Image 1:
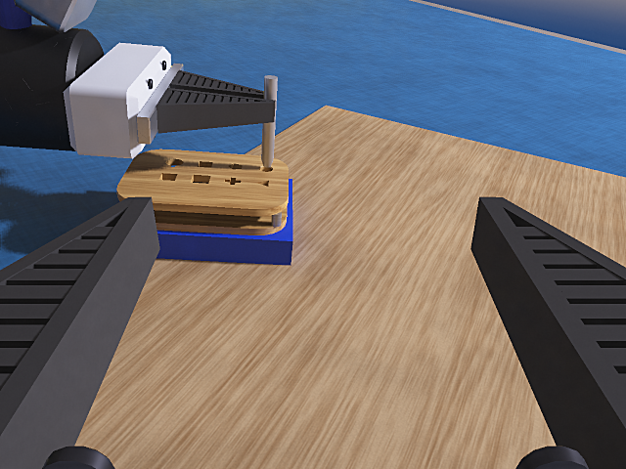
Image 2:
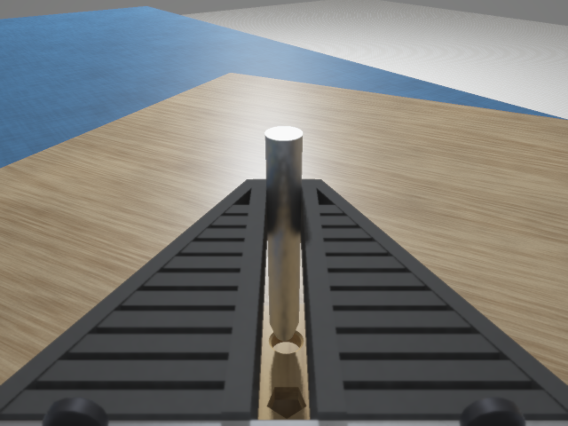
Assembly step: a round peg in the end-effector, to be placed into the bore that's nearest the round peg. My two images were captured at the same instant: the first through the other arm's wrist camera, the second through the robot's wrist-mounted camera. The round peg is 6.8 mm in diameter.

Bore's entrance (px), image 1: (265, 168)
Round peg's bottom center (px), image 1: (267, 166)
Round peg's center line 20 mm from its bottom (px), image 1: (268, 132)
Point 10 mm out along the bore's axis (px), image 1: (266, 152)
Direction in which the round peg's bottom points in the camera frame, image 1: [-0.09, 0.85, 0.52]
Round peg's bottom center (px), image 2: (284, 334)
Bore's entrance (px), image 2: (286, 340)
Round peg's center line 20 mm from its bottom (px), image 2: (284, 264)
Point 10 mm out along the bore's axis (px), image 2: (286, 307)
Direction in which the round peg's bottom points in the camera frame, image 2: [0.00, 0.86, 0.51]
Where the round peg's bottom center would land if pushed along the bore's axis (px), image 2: (284, 338)
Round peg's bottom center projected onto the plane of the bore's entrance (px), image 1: (266, 168)
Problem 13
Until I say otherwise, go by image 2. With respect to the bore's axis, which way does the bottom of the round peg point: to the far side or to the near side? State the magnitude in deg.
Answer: 0°
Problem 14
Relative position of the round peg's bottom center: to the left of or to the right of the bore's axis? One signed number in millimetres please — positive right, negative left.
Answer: 0
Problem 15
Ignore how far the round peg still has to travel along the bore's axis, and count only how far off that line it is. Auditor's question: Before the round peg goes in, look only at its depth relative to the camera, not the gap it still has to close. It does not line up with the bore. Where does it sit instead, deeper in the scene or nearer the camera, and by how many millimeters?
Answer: Deeper in the scene, 1 mm
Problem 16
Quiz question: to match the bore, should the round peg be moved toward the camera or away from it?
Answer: Toward it
